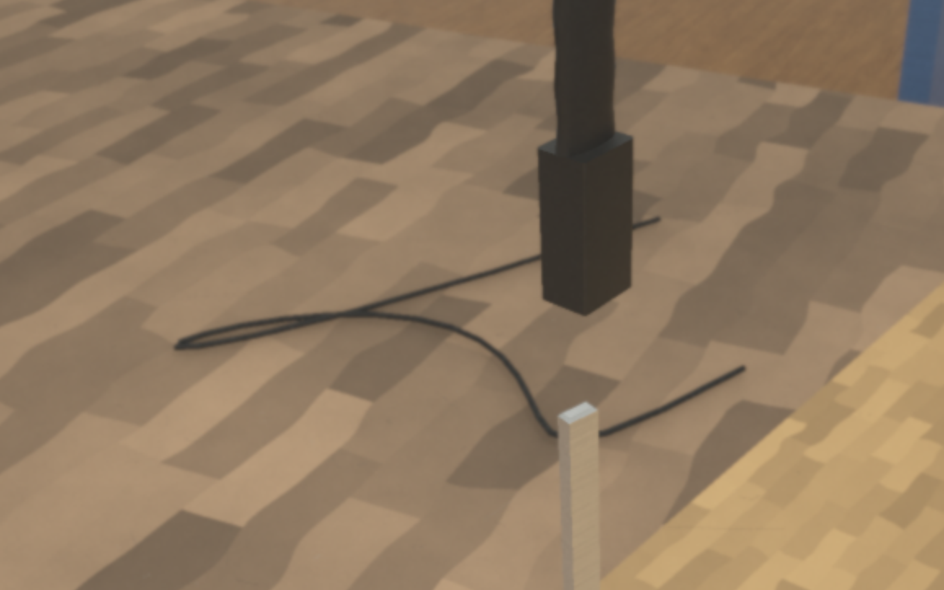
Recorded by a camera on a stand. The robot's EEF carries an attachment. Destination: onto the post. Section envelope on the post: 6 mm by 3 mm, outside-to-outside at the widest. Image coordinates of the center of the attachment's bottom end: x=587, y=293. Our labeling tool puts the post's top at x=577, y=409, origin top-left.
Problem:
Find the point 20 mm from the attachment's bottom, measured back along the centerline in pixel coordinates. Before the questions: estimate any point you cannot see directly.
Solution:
x=586, y=173
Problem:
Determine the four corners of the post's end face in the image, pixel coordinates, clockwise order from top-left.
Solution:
x=562, y=413, x=585, y=402, x=592, y=406, x=569, y=417
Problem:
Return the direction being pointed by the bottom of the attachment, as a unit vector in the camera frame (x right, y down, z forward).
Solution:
[0.00, 0.83, 0.56]
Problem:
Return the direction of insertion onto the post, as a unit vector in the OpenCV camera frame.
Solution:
[0.00, 0.83, 0.56]
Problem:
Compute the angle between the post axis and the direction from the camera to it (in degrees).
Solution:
55.5
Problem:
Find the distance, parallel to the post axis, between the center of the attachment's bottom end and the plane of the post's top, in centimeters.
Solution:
2.17 cm
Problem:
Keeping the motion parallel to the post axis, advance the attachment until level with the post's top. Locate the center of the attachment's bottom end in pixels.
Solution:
x=589, y=410
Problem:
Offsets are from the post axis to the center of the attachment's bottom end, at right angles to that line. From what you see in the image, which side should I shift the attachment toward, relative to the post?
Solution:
The left
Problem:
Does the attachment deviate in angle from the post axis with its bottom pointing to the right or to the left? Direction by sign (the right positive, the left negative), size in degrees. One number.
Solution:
-0.4
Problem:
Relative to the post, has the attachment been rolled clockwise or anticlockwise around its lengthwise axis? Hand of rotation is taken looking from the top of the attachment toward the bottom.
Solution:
anticlockwise
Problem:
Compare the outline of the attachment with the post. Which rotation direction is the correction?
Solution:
Clockwise
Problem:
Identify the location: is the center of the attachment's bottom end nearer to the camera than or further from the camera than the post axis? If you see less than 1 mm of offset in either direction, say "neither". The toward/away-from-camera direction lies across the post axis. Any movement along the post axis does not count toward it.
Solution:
neither
